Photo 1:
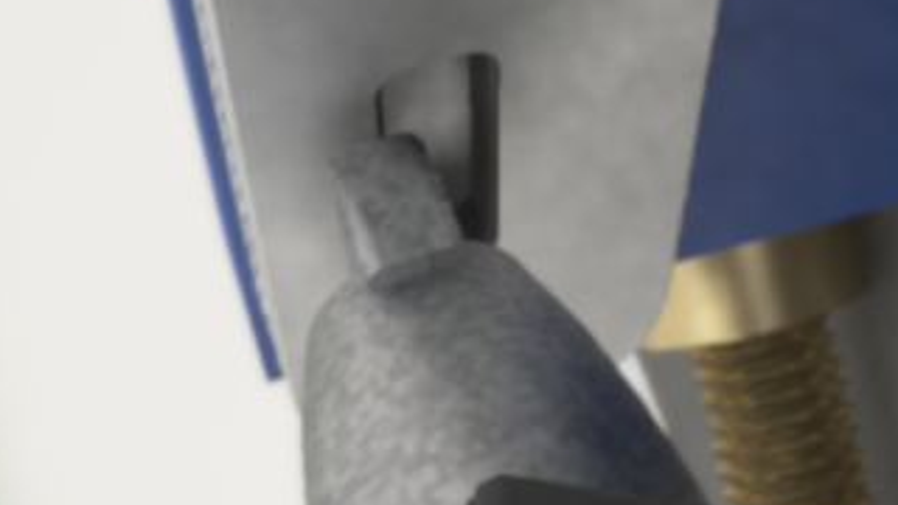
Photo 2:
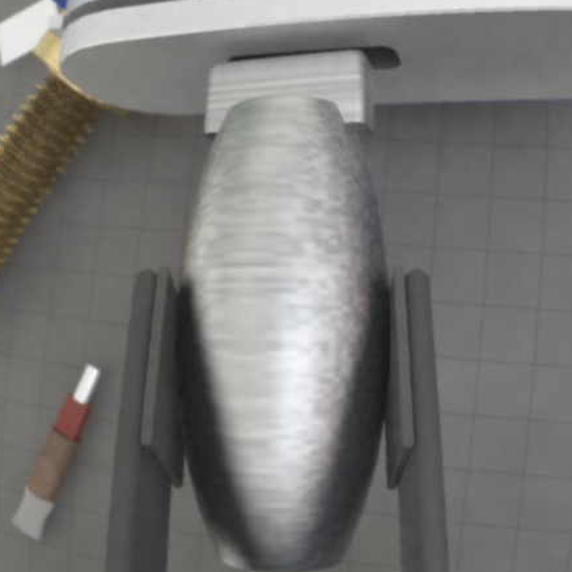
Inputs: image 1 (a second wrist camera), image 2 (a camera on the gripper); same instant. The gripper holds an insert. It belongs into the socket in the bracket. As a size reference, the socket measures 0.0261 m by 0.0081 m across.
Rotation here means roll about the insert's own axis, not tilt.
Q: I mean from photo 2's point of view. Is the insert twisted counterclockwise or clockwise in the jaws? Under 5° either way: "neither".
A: counterclockwise
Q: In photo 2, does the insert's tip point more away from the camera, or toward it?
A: away
